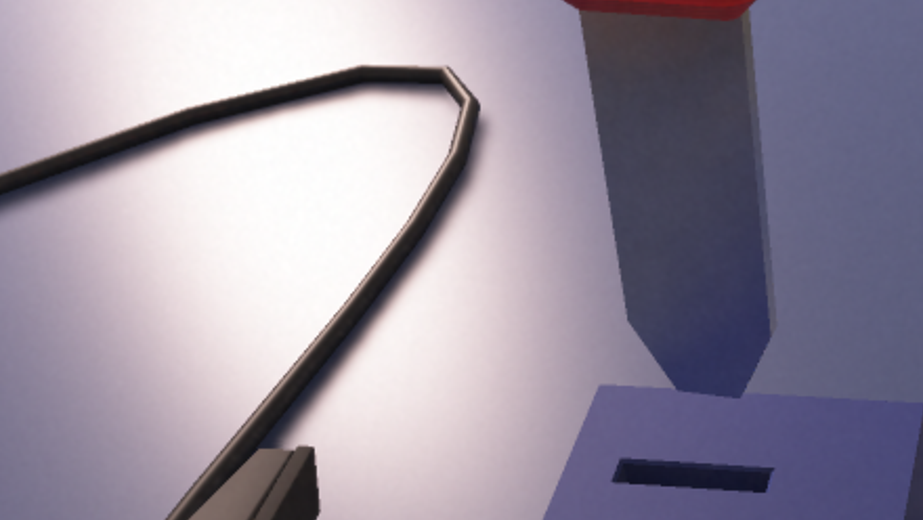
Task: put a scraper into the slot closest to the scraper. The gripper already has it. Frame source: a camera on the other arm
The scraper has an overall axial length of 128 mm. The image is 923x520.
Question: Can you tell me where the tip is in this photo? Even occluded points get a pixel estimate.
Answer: (710, 391)

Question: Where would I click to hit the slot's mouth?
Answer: (693, 475)

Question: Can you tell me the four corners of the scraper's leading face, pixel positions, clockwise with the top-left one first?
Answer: (680, 385), (743, 392), (740, 398), (677, 390)

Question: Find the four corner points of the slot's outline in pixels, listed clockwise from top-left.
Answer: (622, 460), (771, 470), (765, 490), (615, 480)

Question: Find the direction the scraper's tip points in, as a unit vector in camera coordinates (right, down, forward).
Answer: [0.05, 0.79, 0.61]

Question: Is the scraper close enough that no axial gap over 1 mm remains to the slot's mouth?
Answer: No

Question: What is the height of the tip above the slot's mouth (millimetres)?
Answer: 8.1 mm

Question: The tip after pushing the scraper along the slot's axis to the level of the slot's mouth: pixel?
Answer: (719, 454)

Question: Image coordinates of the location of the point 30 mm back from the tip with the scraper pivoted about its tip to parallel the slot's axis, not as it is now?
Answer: (671, 119)

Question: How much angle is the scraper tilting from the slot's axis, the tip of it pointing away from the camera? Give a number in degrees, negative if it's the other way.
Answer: -3.0

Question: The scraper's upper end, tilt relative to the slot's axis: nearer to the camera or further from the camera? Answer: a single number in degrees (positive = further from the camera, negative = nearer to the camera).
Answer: +3.0

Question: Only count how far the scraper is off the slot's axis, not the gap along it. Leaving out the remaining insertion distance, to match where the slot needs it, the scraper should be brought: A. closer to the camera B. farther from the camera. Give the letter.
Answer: A

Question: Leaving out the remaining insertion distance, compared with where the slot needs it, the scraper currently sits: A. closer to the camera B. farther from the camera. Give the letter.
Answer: B

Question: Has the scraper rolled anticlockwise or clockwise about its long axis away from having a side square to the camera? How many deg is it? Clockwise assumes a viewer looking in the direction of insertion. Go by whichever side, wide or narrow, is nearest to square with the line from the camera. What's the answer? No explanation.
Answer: Clockwise, 23.2°

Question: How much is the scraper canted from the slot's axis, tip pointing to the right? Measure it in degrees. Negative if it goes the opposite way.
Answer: -0.9

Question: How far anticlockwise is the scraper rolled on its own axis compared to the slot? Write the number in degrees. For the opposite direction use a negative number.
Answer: -6.2

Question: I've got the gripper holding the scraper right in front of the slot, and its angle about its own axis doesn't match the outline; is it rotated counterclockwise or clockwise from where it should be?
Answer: It's rotated 6.2° clockwise from where it should be.

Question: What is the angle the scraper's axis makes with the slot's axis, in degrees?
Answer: 3.2°
